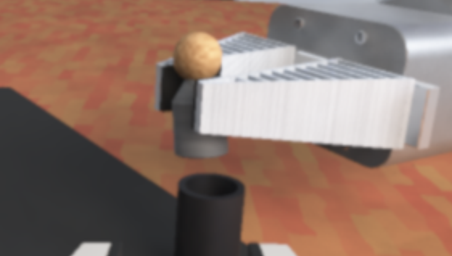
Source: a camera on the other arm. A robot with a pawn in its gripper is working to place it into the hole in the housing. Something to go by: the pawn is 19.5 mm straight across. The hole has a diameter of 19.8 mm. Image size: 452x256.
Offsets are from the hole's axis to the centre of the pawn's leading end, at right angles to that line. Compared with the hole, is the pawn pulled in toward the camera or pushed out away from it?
Pulled in
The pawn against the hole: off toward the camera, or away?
toward the camera
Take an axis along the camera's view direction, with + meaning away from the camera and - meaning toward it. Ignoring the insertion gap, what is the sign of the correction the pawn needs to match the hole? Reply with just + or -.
+
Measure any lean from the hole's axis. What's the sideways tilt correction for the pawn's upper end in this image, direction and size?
Right, 6°
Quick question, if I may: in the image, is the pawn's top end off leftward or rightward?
It is off 6° leftward.
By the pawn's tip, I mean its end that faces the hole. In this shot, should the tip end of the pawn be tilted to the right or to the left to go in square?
It should be tilted to the left.
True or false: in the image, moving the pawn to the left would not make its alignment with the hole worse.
False
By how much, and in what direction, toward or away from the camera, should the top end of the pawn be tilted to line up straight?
9° toward the camera
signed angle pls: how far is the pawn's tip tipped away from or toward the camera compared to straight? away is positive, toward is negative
-9°
